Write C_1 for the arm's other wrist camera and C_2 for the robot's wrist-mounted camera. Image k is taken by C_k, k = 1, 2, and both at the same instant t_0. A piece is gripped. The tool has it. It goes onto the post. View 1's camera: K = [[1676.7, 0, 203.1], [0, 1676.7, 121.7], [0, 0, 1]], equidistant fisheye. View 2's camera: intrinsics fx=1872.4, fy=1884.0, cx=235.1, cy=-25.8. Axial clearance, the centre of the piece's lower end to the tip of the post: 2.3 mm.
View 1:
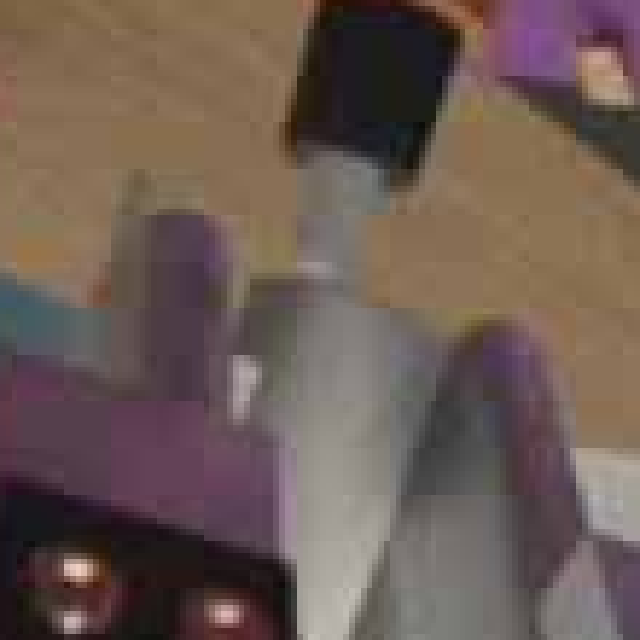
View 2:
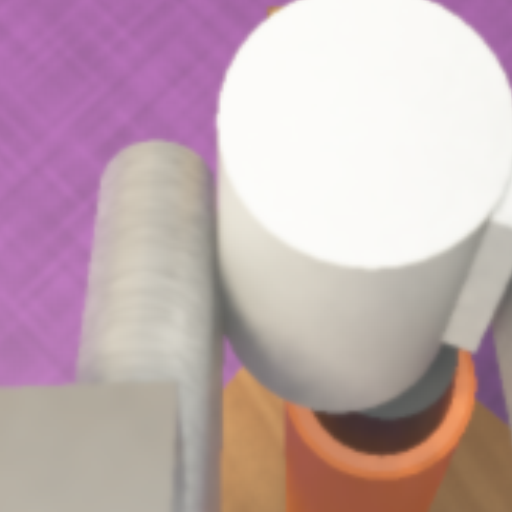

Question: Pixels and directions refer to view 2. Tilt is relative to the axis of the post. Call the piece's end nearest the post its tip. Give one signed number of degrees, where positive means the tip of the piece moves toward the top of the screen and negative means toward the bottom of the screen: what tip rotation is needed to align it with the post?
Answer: 2
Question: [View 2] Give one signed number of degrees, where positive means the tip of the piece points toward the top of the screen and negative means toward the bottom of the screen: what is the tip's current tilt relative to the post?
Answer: -2
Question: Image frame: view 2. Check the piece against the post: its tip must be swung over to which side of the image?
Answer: Right
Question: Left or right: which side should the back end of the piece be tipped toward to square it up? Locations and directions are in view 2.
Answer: Left
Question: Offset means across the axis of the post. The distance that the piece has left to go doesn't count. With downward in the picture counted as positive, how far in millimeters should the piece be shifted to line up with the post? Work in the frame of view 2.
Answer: +1.1 mm
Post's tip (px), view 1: [315, 266]
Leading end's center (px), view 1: [351, 310]
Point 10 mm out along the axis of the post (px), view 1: [280, 379]
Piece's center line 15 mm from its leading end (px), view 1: [291, 477]
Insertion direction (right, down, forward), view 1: [0.30, -0.92, 0.26]
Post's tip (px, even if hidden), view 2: [391, 318]
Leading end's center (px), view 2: [334, 297]
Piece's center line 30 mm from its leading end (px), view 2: [360, 159]
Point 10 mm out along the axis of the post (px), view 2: [398, 285]
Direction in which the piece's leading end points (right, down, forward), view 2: [-0.01, 0.44, 0.90]
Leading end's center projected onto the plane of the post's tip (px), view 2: [333, 304]
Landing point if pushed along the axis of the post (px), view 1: [359, 285]
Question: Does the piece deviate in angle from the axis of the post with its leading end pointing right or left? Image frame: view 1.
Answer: Right
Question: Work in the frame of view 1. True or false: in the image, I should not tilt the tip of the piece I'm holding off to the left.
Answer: False
